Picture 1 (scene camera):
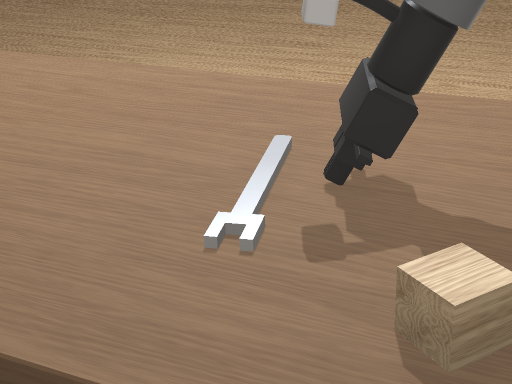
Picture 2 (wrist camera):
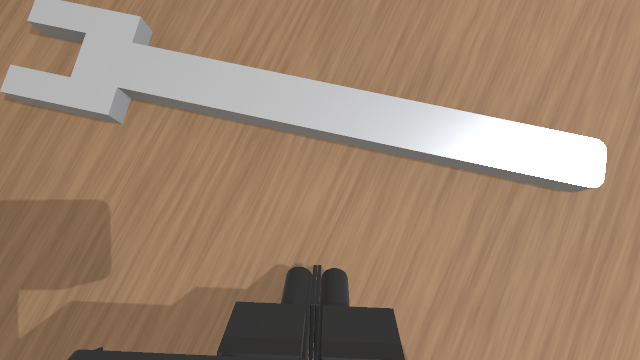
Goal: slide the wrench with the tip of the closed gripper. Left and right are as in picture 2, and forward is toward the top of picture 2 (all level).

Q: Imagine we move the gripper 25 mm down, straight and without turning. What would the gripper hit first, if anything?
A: The table

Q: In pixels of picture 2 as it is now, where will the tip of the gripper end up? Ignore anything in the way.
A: [317, 284]
